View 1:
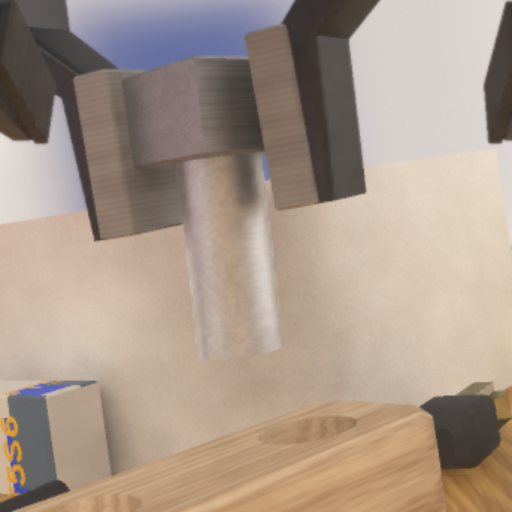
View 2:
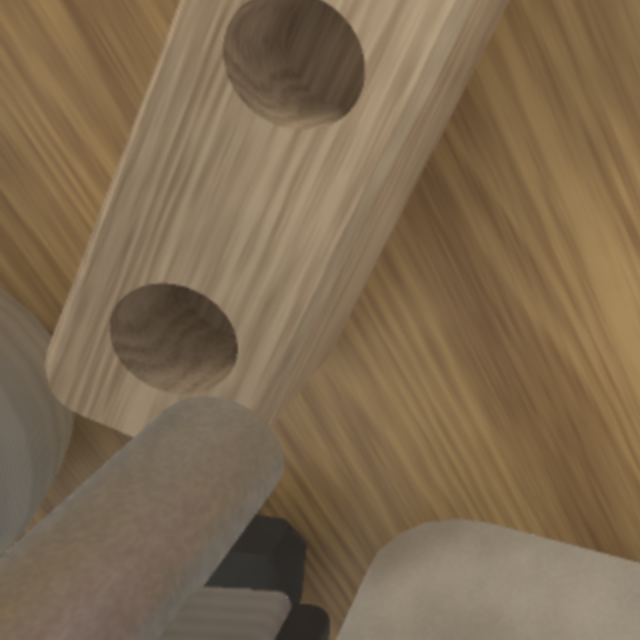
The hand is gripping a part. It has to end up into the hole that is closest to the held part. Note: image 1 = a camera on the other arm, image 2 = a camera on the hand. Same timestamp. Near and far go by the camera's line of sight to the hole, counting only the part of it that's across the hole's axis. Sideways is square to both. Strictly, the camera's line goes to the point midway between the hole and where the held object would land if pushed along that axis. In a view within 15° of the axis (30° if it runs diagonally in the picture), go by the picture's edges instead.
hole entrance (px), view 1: [307, 429]
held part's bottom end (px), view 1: [241, 350]
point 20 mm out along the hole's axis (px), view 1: [289, 309]
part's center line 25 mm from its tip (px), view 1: [224, 209]
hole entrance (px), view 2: [174, 340]
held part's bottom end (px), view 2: [217, 452]
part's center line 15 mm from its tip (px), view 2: [112, 569]
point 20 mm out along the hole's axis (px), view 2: [36, 445]
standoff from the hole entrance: 12.9 mm
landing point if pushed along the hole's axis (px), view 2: [277, 385]
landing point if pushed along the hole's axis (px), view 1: [252, 424]
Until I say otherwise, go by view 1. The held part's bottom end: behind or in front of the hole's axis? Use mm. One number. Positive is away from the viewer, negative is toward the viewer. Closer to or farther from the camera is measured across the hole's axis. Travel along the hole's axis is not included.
11.1
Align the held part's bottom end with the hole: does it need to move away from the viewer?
no
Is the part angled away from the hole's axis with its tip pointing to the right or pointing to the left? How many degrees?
1.8° left
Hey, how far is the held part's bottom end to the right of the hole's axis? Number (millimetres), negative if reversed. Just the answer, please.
-9.1
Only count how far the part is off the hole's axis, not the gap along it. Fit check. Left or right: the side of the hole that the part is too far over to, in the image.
Left
